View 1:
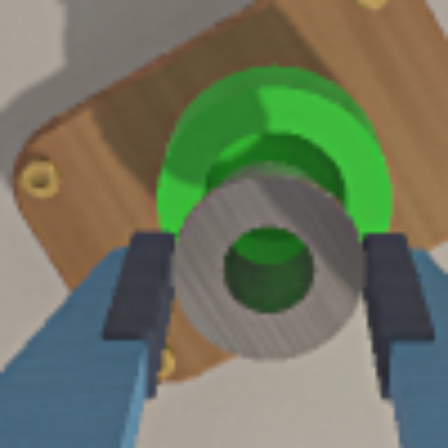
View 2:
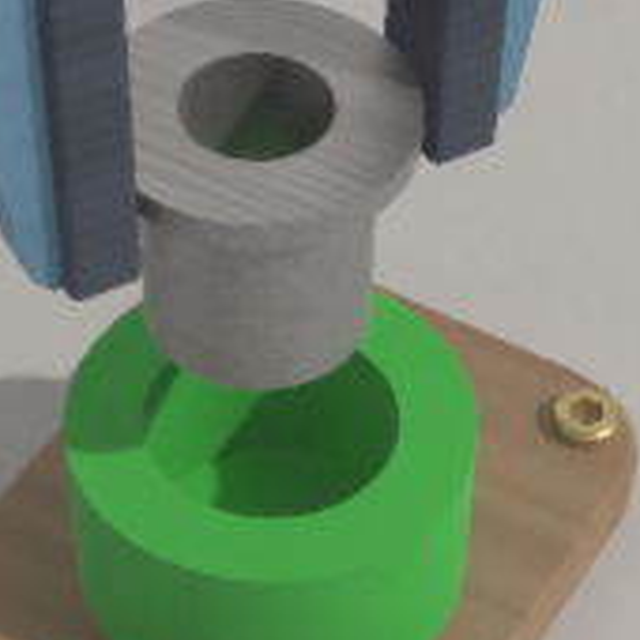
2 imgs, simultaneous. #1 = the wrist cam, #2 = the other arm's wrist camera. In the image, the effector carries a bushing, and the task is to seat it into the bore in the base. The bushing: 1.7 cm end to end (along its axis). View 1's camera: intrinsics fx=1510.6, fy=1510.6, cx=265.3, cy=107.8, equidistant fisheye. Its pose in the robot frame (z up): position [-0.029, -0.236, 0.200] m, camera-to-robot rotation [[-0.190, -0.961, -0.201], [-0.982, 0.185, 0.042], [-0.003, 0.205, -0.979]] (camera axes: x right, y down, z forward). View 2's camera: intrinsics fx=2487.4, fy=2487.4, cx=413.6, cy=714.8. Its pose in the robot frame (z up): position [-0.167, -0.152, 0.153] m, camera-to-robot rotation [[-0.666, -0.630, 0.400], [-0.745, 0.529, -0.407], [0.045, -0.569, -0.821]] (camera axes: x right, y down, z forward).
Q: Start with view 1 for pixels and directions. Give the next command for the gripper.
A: It's lined up and straight, so push it straight in.
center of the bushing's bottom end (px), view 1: [268, 225]
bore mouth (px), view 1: [274, 203]
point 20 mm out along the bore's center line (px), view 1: [275, 251]
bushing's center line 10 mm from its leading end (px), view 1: [268, 250]
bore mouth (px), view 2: [271, 418]
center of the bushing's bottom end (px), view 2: [258, 304]
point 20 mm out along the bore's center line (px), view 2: [270, 208]
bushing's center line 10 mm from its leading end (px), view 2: [257, 193]
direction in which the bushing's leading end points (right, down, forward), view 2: [-0.05, 0.57, 0.82]
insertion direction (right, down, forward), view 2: [-0.04, 0.57, 0.82]
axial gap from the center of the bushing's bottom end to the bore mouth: 11.3 mm
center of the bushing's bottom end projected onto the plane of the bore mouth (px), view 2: [259, 417]
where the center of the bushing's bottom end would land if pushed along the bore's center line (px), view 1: [268, 199]

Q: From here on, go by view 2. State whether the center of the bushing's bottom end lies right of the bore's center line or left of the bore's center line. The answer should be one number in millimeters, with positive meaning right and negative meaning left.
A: -0.8
